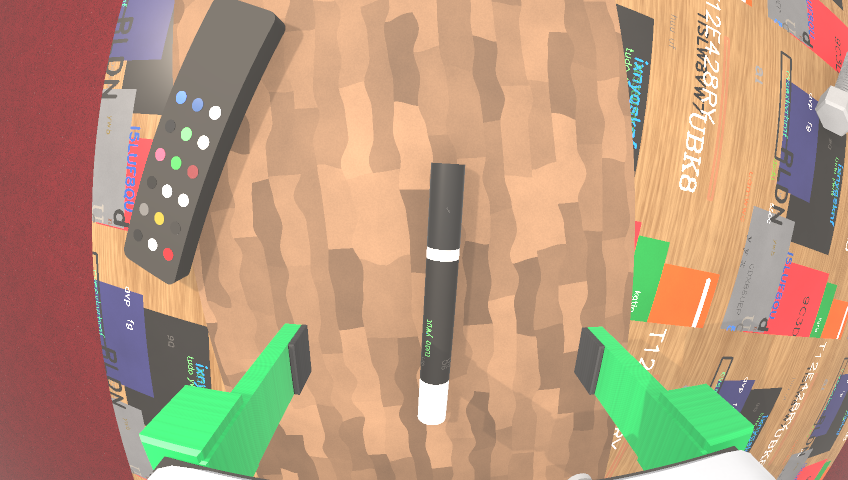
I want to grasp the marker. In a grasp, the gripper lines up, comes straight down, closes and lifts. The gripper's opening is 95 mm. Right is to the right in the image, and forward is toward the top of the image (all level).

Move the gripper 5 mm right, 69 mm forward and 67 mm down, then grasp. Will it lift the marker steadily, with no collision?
Yes

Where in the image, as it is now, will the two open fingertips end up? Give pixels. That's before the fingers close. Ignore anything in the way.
[349, 150] and [545, 156]

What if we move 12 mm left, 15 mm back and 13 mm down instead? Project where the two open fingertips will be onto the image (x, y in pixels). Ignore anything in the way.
[294, 365] and [533, 370]

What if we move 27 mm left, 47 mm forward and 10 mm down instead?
[237, 211] and [508, 215]
